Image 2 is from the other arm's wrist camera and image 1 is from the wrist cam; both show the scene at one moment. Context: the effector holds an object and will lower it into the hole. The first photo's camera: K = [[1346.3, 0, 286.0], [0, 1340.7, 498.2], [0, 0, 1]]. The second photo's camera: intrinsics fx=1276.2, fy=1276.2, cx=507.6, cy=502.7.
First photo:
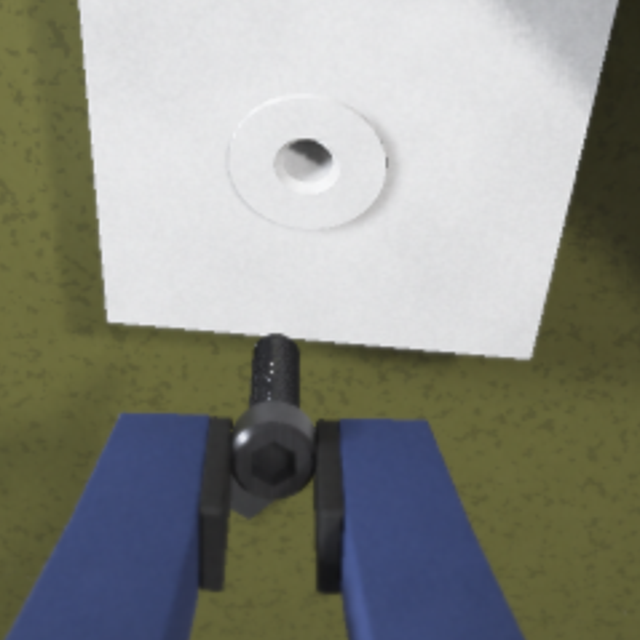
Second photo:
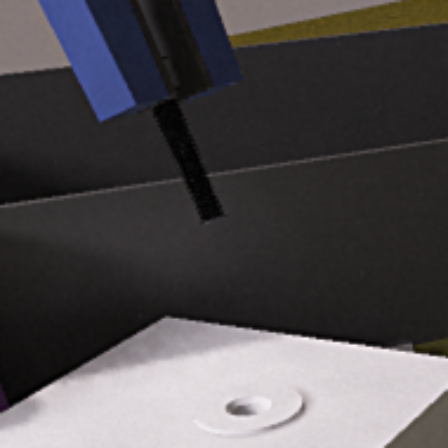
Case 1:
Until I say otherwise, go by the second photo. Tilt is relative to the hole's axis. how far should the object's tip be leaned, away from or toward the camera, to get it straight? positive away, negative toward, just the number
+17.0°
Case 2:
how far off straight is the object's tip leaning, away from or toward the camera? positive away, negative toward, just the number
-17.0°
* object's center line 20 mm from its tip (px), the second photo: (171, 120)
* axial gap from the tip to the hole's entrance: 40.3 mm
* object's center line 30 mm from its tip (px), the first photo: (273, 459)
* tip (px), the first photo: (275, 354)
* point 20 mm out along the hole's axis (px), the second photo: (234, 317)
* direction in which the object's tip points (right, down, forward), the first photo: [0.00, -0.47, 0.88]
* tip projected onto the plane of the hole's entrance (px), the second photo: (243, 406)
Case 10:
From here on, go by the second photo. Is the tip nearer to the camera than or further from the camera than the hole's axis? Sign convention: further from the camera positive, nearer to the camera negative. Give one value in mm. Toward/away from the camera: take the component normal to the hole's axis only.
-0.1
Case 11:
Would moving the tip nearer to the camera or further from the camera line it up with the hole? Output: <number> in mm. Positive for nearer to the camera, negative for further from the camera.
-0.1
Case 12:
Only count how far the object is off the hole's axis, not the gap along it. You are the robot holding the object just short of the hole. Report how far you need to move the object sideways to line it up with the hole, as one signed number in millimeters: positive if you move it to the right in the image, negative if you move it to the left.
+1.0 mm
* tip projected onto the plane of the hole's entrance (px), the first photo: (302, 162)
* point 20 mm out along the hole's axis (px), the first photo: (295, 254)
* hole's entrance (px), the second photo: (248, 406)
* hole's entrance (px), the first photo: (306, 166)
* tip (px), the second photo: (214, 220)
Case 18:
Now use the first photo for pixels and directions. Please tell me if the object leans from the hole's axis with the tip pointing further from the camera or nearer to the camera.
further
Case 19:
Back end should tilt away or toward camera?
away
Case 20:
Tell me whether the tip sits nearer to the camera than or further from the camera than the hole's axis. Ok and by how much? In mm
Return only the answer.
nearer, 0.7 mm
